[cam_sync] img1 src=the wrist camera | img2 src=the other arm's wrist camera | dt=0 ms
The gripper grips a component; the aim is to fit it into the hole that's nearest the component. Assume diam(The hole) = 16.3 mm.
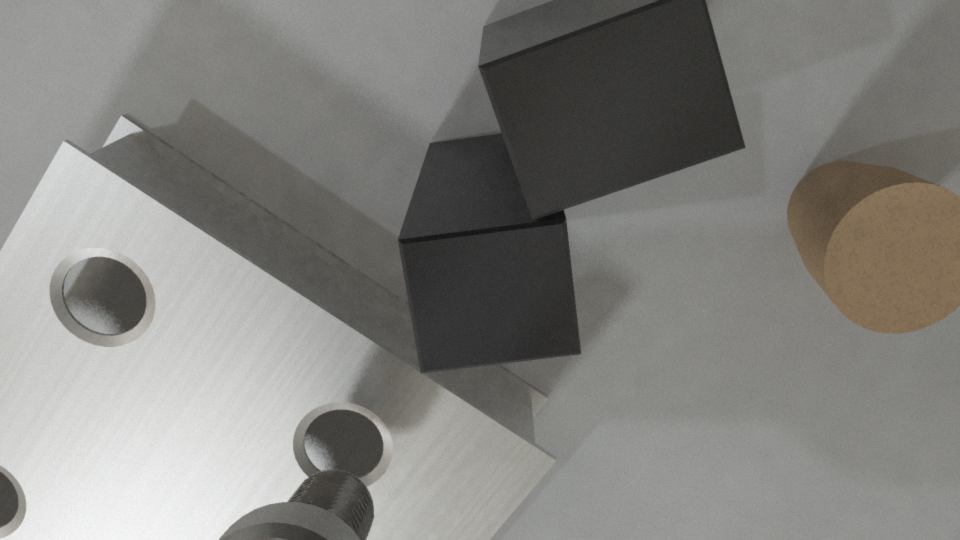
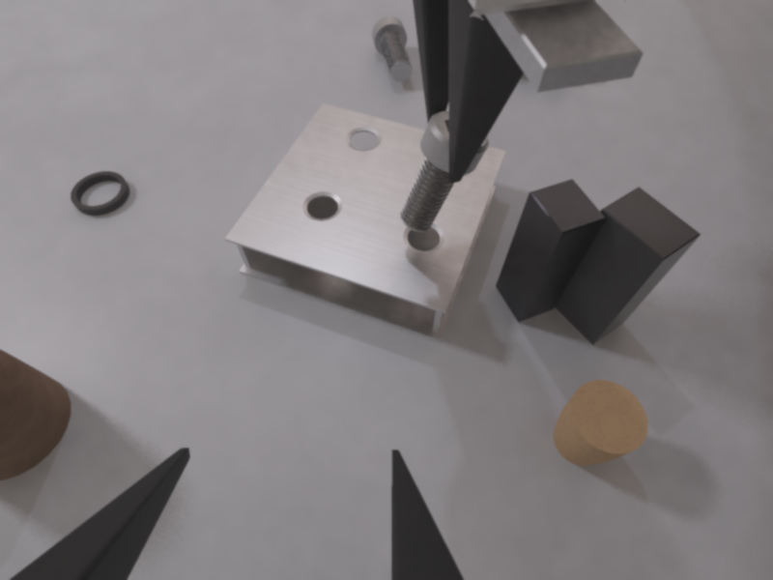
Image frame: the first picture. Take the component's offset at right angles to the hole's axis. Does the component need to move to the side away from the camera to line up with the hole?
No
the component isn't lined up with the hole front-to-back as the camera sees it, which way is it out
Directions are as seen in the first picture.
back, away from the camera
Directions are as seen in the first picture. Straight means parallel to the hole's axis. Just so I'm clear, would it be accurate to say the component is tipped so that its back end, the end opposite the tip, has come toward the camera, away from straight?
Yes
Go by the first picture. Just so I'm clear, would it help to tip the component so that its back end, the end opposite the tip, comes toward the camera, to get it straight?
No
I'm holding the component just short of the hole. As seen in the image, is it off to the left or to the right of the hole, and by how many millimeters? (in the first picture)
To the right, 1.6 mm
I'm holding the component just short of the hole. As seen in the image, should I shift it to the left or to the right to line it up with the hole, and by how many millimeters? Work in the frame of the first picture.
To the left, 1.6 mm
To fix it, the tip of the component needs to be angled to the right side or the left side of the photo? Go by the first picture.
It needs to be angled to the left side.
